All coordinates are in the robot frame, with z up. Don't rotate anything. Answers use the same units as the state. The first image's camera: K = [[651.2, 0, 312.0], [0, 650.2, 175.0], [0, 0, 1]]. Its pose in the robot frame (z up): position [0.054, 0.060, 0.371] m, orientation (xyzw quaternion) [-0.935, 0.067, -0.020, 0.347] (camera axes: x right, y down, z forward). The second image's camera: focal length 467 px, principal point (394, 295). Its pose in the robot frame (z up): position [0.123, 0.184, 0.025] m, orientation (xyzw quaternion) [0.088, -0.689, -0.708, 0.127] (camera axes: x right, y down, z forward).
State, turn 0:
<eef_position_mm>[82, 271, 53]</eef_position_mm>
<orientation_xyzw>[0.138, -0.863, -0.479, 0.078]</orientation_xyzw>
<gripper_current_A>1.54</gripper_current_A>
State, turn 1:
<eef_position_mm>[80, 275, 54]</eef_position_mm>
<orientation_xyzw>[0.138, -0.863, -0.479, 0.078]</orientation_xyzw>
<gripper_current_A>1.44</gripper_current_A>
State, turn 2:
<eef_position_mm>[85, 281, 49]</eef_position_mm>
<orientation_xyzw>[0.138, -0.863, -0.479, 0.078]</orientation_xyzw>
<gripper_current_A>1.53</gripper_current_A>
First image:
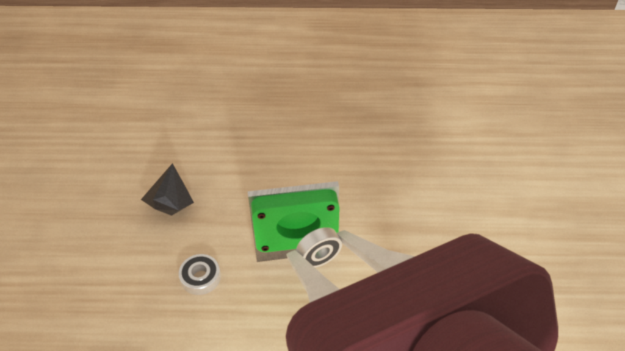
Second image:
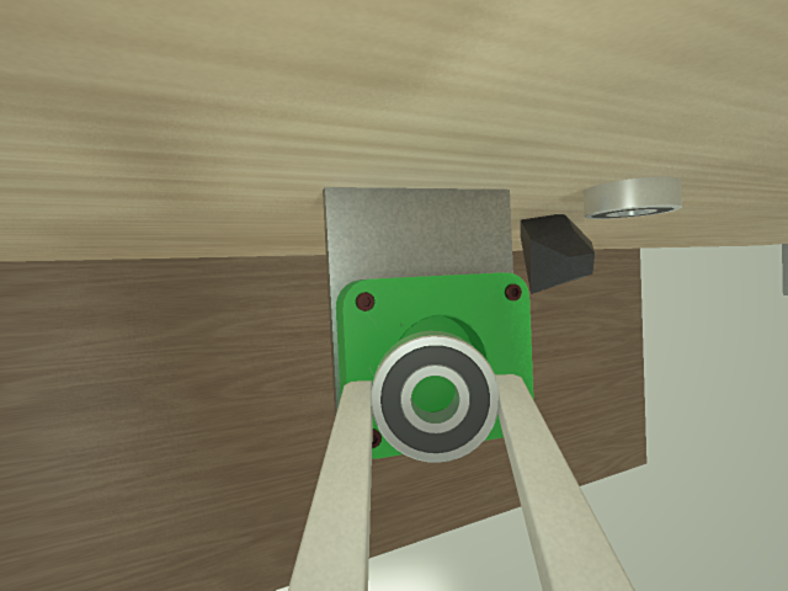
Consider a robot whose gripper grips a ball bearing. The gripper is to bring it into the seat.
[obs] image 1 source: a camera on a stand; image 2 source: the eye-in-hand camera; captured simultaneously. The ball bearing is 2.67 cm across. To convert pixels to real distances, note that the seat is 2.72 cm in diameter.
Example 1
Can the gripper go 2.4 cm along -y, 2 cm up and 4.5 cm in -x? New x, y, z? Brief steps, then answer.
Now at [85, 281, 49]
Move by [-45, -24, 20]
x: 85 - 45 = 40
y: 281 - 24 = 257
z: 49 + 20 = 69
So: [40, 257, 69]

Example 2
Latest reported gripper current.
1.53 A

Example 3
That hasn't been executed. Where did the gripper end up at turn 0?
[82, 271, 53]

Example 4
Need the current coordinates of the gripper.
[85, 281, 49]

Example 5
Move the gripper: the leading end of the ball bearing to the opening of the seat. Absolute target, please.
[76, 296, 47]
